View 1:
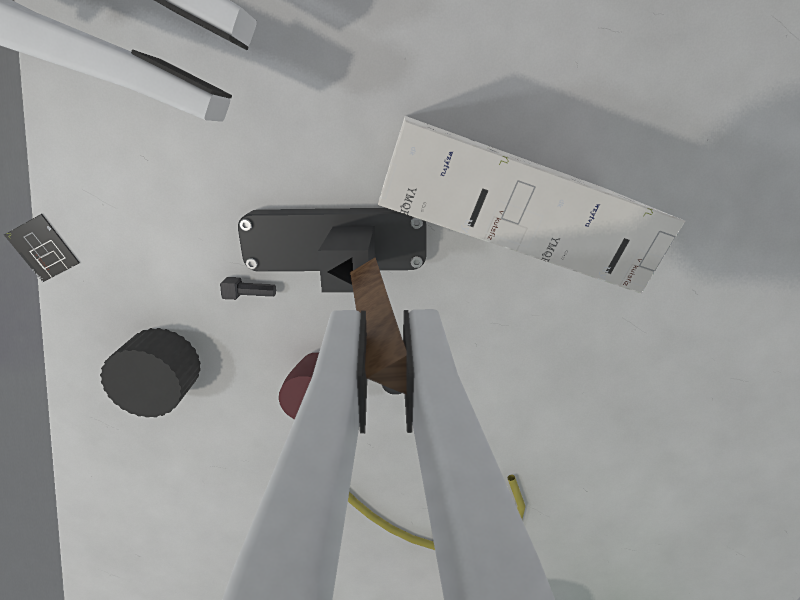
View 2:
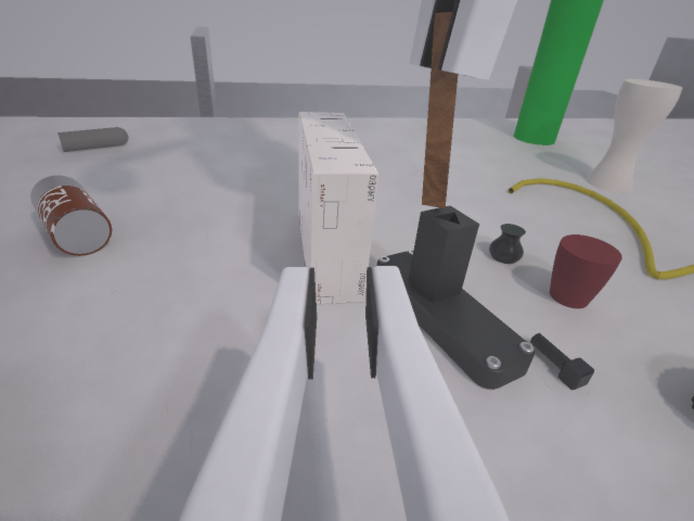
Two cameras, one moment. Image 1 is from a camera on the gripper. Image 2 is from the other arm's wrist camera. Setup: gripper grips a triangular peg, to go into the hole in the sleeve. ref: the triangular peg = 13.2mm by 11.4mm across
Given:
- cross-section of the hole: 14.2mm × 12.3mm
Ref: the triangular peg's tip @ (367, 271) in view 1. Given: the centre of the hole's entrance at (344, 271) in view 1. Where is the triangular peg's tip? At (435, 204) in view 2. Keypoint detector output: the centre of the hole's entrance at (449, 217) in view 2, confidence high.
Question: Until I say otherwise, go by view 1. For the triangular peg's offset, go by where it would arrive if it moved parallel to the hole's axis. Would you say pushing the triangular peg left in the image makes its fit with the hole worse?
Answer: No
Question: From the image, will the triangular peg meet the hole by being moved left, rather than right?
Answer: Yes
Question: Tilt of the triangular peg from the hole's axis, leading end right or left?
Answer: left
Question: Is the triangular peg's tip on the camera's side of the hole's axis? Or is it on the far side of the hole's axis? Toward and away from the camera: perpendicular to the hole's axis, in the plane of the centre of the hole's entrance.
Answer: camera's side
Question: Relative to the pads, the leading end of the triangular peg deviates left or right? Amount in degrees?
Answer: 7° left
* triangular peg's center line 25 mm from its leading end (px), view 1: (372, 292)
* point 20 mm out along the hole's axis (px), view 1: (338, 287)
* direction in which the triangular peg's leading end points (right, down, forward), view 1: [-0.13, -0.40, 0.91]
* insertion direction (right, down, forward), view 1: [0.03, -0.40, 0.92]
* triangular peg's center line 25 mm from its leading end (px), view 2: (439, 157)
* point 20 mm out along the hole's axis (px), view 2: (457, 181)
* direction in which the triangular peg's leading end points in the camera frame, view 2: [0.01, 0.91, 0.42]
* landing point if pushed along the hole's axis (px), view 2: (435, 209)
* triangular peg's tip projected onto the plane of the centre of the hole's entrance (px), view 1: (367, 269)
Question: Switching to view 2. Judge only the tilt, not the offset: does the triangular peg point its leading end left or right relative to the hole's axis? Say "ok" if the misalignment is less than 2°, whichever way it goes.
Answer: right
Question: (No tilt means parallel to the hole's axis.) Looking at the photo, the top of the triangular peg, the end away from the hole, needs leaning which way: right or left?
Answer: right
